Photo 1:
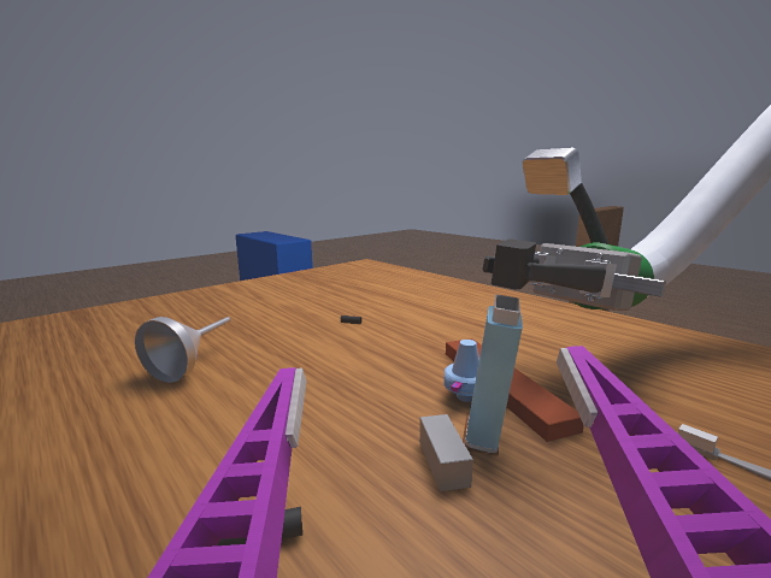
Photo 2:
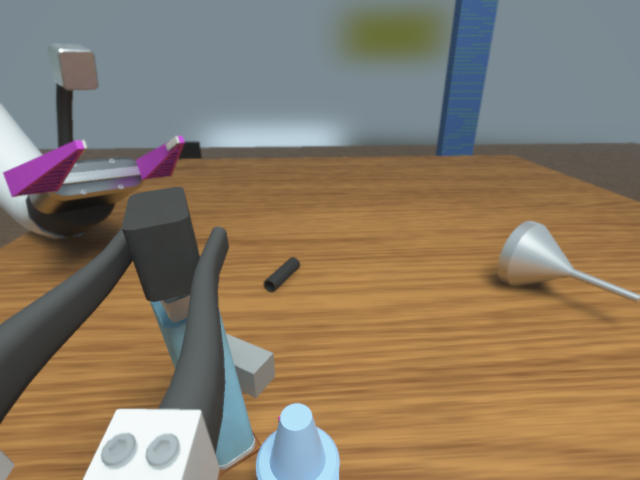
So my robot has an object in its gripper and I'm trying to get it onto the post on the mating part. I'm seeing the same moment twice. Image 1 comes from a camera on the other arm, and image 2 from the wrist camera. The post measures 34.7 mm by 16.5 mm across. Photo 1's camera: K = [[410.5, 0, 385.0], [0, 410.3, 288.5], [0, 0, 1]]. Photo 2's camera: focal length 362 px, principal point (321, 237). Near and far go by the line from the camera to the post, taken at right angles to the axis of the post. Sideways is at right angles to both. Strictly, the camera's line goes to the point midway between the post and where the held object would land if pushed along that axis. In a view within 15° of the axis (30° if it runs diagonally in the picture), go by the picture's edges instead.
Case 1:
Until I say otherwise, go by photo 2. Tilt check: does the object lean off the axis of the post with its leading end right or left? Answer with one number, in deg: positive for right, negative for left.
-2

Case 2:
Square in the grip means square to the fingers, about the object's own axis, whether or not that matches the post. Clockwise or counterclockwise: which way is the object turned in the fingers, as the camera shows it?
counterclockwise

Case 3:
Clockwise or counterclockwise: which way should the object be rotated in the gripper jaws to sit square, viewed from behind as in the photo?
Clockwise

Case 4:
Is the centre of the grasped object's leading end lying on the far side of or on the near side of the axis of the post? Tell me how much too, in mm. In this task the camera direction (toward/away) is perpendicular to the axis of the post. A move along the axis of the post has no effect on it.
14.4 mm to the near side

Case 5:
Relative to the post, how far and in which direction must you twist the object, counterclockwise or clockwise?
Twist it 14° counterclockwise.

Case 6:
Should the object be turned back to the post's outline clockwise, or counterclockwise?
counterclockwise

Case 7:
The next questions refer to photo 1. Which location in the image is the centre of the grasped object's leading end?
(511, 282)

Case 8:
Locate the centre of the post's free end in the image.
(507, 302)

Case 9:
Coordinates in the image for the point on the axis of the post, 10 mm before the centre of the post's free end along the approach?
(509, 289)

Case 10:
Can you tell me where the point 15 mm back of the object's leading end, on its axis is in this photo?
(514, 261)

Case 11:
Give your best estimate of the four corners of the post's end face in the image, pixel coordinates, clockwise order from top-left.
(495, 294), (518, 297), (520, 312), (494, 308)

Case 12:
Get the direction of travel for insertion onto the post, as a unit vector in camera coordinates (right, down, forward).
[-0.09, 0.95, 0.29]

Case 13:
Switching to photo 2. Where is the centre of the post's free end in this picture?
(174, 278)

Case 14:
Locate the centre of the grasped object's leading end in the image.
(174, 270)

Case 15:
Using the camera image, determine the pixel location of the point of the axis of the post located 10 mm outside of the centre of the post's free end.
(168, 259)

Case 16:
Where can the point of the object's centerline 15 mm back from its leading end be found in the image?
(165, 236)

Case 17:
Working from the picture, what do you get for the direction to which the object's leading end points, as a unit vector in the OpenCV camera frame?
[0.06, 0.89, 0.45]

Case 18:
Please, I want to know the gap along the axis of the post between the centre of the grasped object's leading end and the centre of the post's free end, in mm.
11.5

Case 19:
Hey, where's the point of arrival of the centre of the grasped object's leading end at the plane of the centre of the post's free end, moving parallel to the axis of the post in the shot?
(182, 294)

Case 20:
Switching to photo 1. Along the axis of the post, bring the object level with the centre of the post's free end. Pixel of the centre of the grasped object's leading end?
(508, 297)
